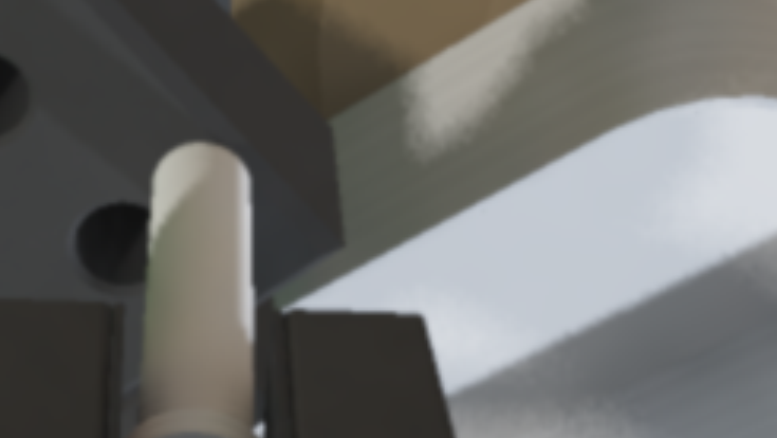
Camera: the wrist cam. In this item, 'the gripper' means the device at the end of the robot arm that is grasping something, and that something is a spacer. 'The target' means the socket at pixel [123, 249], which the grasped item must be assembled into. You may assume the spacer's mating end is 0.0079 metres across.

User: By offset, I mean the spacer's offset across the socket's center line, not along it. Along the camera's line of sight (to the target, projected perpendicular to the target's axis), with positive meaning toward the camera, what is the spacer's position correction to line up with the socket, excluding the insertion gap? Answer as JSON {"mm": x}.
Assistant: {"mm": -7}

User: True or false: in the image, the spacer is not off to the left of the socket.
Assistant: True

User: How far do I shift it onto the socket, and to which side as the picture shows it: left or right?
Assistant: 6 mm to the left

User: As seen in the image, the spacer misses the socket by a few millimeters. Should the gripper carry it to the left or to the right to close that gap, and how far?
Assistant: To the left, 6 mm
